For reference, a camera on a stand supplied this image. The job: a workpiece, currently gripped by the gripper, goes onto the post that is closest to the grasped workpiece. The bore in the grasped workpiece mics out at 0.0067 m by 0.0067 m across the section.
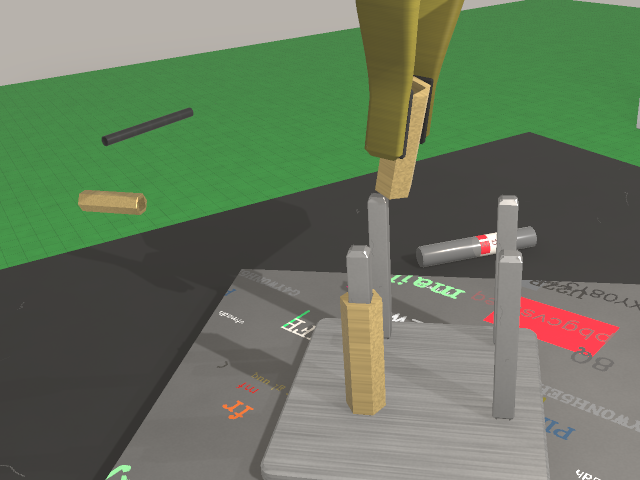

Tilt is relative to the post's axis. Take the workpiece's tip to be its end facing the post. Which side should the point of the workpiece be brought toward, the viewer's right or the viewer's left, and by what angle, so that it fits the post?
The viewer's right, 8.7°
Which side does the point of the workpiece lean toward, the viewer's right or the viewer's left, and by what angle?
The viewer's left, 8.7°
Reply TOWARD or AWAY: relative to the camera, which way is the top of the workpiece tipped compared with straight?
TOWARD
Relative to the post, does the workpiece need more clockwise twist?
No.
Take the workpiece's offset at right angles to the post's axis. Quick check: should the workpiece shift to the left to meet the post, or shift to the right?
It should shift to the left.
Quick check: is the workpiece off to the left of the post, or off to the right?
It's off to the right.
